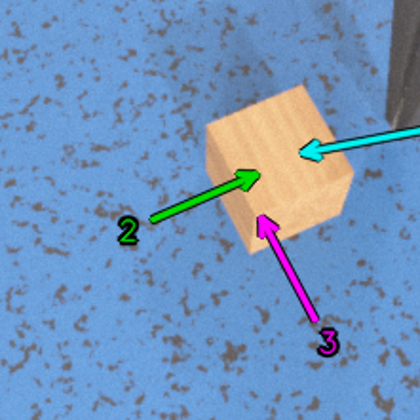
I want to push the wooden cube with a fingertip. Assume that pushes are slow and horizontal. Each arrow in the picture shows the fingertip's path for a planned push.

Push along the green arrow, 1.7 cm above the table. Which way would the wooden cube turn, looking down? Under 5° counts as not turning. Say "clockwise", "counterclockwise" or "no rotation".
no rotation
